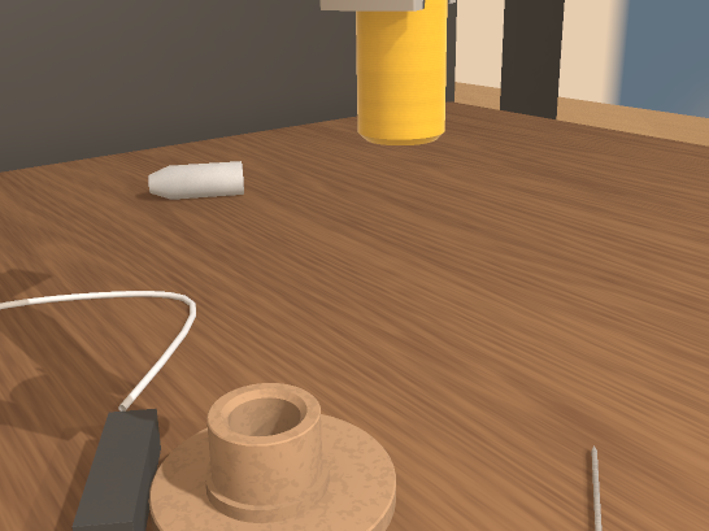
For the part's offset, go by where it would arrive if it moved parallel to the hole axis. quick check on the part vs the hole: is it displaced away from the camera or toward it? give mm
toward the camera, 20.2 mm
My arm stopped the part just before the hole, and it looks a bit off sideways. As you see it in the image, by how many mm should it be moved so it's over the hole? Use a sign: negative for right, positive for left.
+39.1 mm
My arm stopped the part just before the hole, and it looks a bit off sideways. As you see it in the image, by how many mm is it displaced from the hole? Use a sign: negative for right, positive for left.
-39.1 mm
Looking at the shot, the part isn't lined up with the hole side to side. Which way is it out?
Right
